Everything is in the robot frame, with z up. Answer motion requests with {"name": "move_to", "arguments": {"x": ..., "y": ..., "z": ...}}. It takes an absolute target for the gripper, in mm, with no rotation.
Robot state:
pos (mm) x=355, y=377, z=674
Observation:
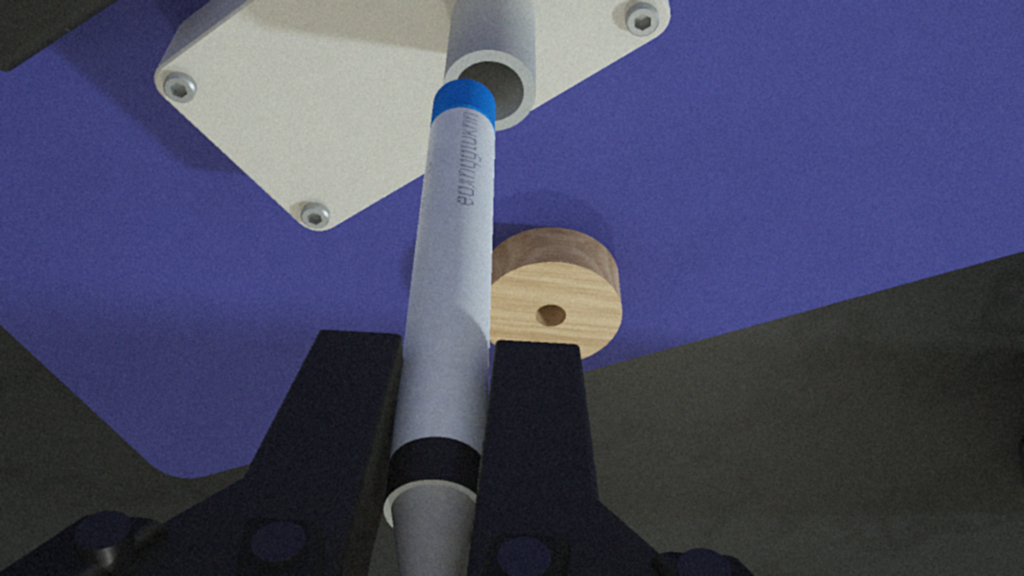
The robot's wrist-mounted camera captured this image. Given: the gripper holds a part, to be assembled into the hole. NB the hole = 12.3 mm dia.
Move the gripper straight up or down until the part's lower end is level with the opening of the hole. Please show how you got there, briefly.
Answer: Now at x=355, y=377, z=674
Move by x=0, y=0, z=-9
x: 355 + 0 = 355
y: 377 + 0 = 377
z: 674 - 9 = 665
Answer: {"name": "move_to", "arguments": {"x": 355, "y": 377, "z": 665}}
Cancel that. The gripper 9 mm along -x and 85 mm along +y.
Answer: {"name": "move_to", "arguments": {"x": 346, "y": 462, "z": 674}}
